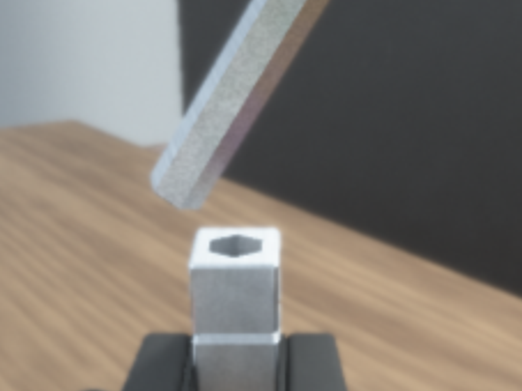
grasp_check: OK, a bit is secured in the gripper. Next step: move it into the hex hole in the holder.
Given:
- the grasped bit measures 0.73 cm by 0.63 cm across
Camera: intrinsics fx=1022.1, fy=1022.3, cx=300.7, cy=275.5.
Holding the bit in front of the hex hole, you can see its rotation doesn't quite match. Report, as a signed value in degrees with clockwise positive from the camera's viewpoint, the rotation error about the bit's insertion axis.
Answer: -18 degrees
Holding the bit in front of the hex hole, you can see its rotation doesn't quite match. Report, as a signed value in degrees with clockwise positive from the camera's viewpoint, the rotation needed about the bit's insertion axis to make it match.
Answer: +18 degrees
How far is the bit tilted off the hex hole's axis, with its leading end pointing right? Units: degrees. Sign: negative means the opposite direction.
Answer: -31
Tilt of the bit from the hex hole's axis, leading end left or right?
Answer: left
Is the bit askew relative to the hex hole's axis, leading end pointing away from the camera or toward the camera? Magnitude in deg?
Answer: 8 deg away
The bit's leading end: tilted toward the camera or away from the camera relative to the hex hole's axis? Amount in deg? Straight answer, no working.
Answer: 8 deg away
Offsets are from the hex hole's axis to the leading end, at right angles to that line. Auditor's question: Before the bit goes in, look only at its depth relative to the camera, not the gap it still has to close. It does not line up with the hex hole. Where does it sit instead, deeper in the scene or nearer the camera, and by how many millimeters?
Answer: Nearer the camera, 5.1 mm
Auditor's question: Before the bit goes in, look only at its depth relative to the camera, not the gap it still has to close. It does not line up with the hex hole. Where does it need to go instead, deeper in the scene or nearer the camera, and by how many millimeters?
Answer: Deeper in the scene, 5.1 mm
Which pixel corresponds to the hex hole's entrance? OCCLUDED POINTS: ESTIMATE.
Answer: (235,245)
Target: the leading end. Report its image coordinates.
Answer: (173,195)
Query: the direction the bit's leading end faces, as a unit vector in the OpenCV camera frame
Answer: [-0.52, 0.75, 0.41]
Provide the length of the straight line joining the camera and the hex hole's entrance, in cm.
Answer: 13.4 cm
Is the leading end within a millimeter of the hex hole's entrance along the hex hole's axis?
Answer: no
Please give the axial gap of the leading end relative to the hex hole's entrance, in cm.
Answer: 0.92
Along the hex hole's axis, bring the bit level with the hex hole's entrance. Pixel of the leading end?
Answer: (177,263)
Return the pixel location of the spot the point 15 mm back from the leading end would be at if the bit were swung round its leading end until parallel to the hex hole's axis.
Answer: (166,73)
